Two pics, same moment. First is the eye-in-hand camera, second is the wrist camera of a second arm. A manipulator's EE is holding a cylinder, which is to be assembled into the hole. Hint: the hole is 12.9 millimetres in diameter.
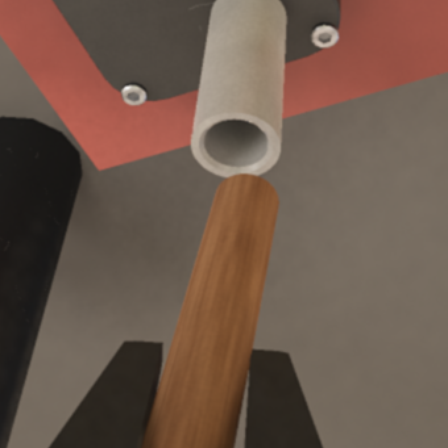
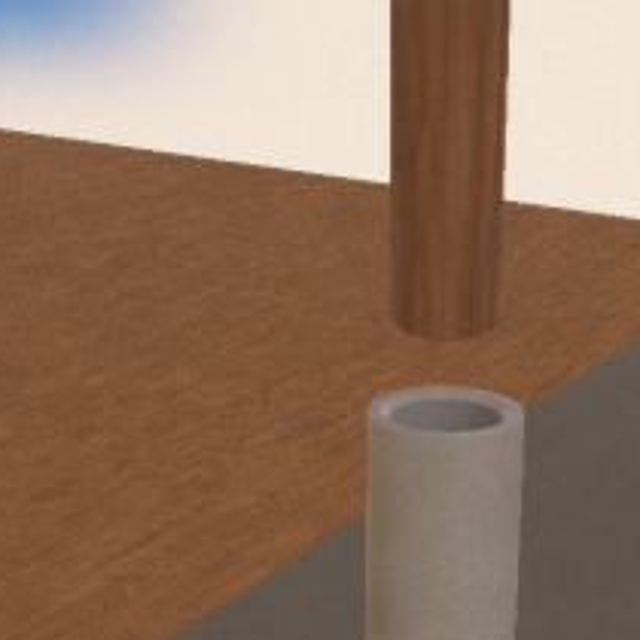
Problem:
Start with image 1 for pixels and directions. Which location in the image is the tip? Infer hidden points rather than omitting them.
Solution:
(247, 200)

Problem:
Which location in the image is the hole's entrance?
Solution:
(235, 146)

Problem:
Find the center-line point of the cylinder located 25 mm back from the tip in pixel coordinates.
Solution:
(227, 284)

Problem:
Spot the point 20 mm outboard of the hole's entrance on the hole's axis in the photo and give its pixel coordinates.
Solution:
(228, 221)

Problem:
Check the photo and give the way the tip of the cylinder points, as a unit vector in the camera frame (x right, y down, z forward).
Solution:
[0.13, -0.51, 0.85]

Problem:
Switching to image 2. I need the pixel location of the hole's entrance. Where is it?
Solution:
(446, 410)

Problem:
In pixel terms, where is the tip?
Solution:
(445, 314)

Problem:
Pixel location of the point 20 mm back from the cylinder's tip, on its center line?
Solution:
(448, 150)

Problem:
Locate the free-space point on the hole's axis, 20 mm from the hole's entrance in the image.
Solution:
(450, 235)

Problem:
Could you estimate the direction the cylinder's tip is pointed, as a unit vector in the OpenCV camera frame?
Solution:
[-0.03, 0.84, 0.54]

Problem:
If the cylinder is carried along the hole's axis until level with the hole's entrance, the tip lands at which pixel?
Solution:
(443, 393)

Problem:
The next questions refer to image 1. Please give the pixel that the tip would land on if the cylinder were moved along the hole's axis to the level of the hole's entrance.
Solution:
(249, 166)

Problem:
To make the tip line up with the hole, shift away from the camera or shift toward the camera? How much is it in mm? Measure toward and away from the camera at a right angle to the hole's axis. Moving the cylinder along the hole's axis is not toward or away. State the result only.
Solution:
5.1 mm toward

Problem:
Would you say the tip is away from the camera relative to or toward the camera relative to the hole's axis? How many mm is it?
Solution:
5.1 mm away

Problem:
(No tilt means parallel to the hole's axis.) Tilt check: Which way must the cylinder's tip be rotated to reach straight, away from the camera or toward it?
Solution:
The tip must be rotated 11° toward the camera.

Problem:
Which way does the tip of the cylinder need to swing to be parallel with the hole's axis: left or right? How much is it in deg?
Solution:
5 deg left

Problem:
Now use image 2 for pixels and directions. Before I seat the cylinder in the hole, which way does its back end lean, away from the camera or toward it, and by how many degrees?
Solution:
Toward the camera, by 12 degrees.
